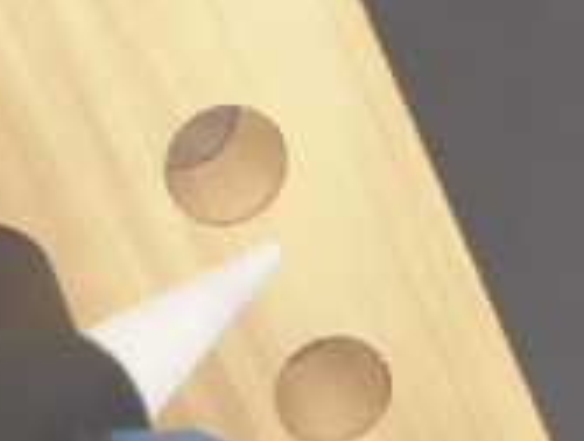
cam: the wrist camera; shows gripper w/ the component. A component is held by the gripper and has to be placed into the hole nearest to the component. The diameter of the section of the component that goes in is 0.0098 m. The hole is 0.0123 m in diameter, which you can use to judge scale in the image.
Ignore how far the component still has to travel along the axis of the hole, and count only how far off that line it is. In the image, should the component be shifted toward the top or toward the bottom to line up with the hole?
Toward the top
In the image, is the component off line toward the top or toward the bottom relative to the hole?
Toward the bottom
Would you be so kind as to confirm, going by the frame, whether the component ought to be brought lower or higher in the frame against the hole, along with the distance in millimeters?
Higher, 2 mm
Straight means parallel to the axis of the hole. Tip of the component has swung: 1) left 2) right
2
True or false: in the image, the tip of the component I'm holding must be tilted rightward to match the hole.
False
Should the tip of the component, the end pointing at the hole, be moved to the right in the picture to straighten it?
No
